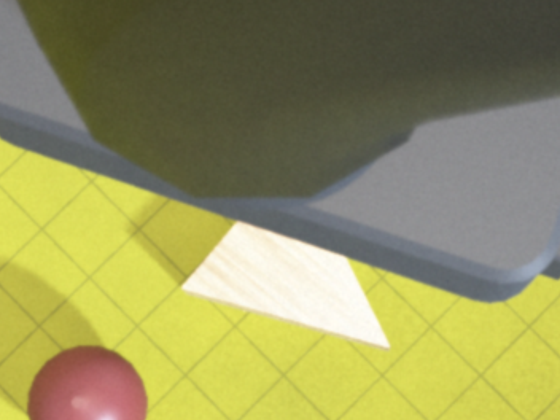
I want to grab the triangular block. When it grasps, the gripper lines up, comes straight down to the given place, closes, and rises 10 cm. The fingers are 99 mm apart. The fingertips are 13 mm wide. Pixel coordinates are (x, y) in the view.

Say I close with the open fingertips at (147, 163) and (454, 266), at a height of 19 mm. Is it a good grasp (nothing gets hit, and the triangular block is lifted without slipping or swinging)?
No.
